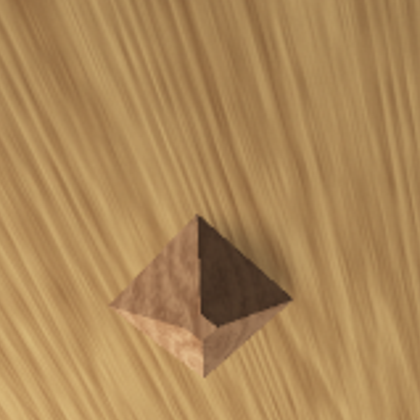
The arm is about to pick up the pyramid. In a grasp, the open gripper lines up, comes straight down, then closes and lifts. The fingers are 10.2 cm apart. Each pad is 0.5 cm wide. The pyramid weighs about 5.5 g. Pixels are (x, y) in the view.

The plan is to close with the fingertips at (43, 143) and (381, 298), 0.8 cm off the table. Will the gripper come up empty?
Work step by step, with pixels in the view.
Way in: clear.
Between the pads: nothing. They close 1.2 cm to the side of it.
Answer: Yes.
